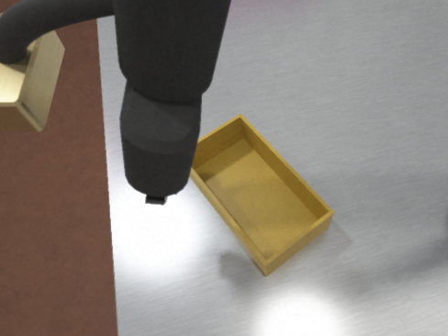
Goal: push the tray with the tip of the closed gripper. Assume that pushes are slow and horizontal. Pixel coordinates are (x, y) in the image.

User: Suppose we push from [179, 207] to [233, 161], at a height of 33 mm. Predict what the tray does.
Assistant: It slides, and turns clockwise by about 35° (seen from above).
